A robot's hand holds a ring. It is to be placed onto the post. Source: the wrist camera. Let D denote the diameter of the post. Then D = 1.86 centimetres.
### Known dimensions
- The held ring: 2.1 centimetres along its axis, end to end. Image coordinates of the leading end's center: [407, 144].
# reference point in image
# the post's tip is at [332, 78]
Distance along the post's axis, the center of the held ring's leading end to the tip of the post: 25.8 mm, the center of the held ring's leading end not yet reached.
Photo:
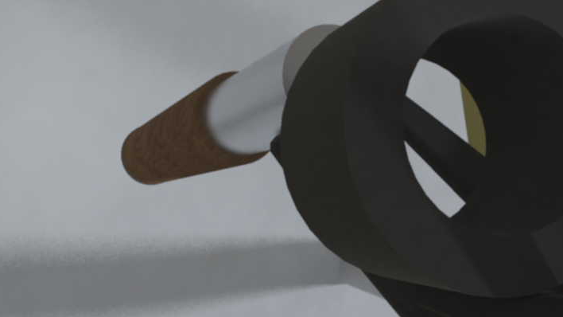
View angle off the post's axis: 29.0°
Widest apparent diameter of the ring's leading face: 269 px
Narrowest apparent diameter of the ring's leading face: 245 px
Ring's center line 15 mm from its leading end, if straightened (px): [482, 130]
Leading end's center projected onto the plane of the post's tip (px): [322, 159]

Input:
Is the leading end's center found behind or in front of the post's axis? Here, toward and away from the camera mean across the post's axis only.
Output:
In front

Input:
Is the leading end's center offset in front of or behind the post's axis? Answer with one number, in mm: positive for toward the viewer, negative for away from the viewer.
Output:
6
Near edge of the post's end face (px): [284, 91]
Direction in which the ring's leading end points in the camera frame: [-0.20, 0.00, 0.98]
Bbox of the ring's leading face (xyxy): [279, 10, 526, 278]

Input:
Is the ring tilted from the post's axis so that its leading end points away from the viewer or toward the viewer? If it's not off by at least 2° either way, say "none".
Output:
Away

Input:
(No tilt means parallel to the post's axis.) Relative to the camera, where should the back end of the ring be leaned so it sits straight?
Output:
Away from the camera

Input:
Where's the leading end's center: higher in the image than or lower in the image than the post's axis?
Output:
Lower
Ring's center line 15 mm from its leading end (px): [472, 131]
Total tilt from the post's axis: 4.9°
